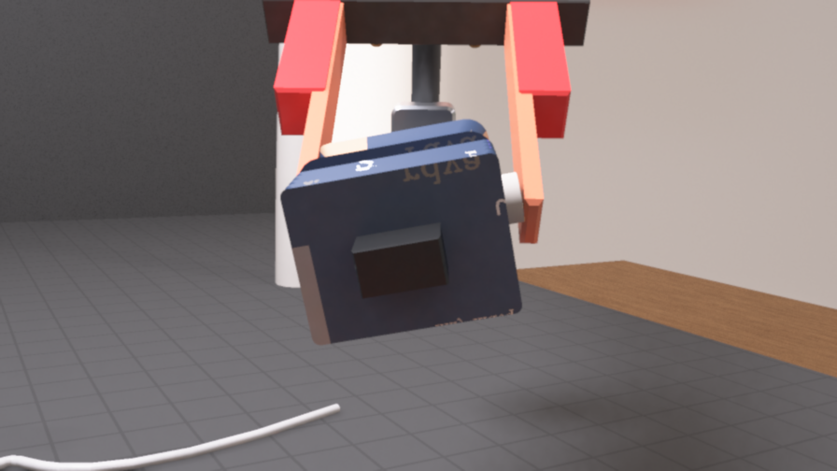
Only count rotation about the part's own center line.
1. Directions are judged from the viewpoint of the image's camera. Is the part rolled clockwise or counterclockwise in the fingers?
counterclockwise
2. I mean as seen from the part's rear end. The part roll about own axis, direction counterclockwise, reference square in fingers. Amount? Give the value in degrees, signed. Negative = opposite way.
-11
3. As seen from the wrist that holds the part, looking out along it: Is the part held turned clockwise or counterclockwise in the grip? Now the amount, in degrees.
11° clockwise
